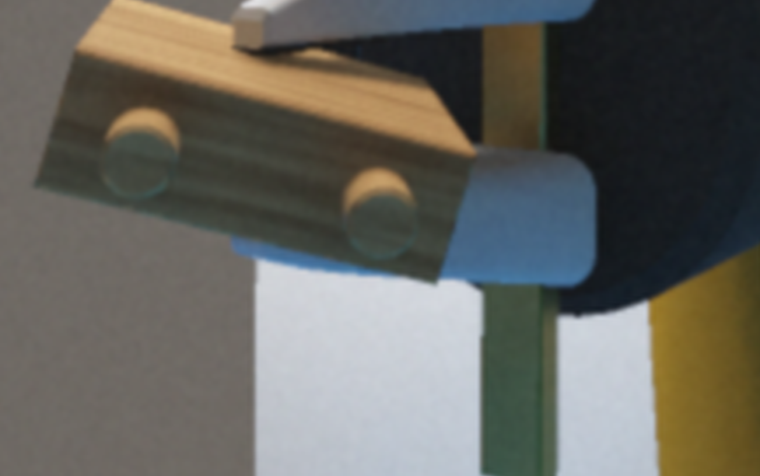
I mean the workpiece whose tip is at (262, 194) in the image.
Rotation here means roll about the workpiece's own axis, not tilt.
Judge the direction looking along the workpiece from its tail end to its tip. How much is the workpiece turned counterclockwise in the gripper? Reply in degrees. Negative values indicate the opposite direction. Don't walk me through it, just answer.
16
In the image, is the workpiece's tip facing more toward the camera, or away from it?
Toward
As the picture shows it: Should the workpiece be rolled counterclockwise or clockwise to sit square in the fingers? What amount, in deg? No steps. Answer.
16° counterclockwise
